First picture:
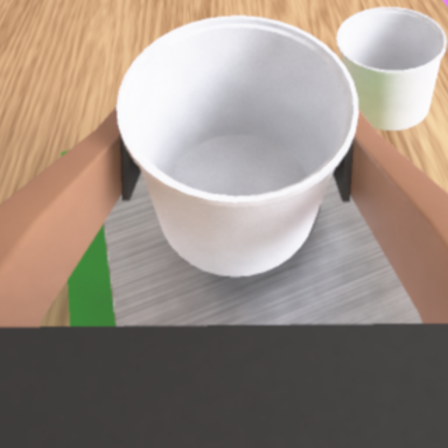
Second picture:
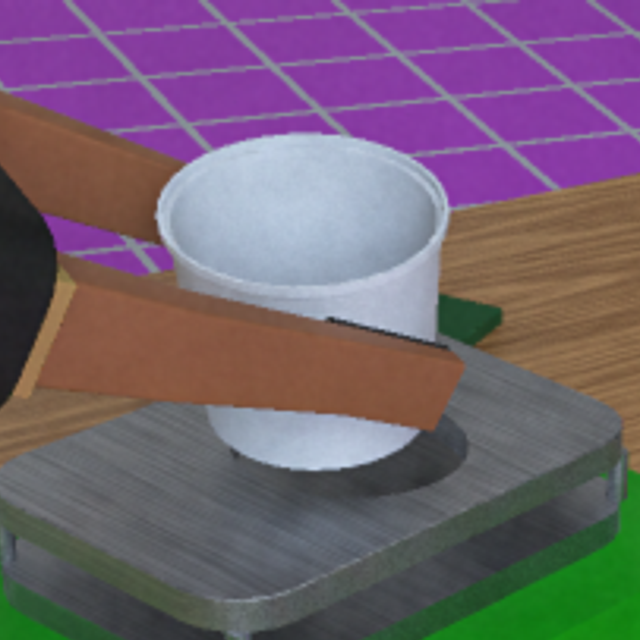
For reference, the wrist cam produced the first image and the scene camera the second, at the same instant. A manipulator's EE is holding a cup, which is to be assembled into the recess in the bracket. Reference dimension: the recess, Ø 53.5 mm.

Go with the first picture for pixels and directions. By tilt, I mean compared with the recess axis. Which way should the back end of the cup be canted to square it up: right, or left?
It should be canted left.
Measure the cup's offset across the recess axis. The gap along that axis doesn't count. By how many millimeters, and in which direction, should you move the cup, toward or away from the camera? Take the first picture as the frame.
7 mm away from the camera
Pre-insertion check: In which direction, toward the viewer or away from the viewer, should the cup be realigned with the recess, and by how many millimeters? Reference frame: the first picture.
Away from the viewer, 7 mm
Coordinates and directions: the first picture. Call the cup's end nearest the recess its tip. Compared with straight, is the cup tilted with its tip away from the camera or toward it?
It's tilted with its tip away from the camera.
